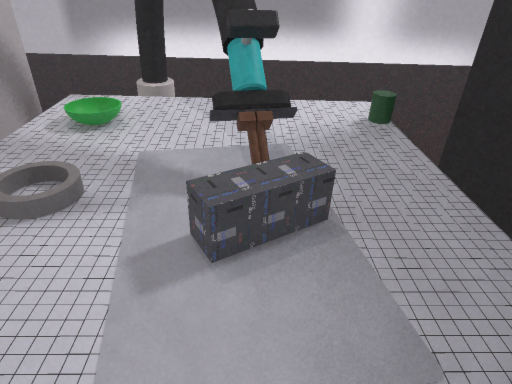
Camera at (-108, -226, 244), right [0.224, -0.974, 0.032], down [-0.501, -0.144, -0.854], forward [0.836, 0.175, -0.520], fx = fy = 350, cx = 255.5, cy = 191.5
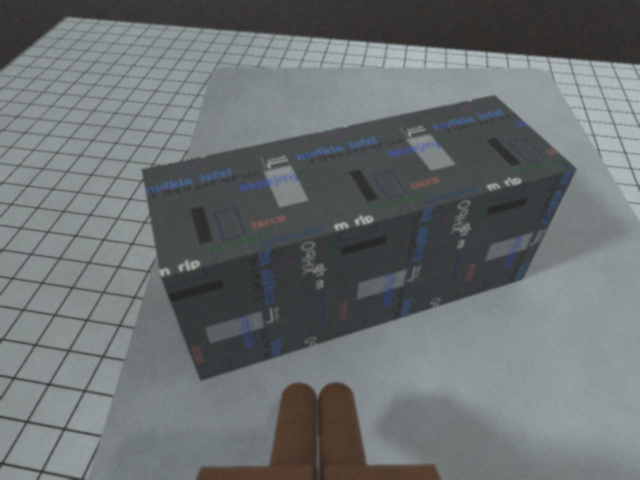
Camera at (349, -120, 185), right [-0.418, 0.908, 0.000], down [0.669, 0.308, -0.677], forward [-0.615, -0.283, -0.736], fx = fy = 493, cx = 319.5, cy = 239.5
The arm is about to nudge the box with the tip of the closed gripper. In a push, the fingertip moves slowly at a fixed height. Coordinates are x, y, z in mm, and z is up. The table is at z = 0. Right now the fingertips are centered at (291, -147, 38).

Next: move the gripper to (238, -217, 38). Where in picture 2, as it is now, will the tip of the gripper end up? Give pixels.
(219, 228)

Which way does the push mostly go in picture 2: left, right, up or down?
up

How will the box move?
It slides, and turns clockwise by about 30° (seen from above).

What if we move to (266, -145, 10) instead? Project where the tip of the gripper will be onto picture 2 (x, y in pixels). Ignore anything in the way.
(352, 386)

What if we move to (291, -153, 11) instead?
(302, 435)

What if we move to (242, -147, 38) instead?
(373, 292)

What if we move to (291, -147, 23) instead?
(317, 428)
